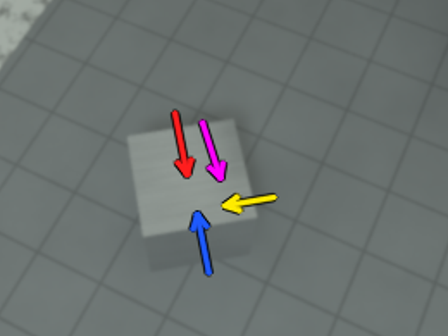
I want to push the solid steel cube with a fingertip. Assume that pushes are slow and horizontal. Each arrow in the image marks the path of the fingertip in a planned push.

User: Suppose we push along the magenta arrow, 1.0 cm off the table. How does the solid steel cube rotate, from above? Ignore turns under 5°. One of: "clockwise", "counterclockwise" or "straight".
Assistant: clockwise
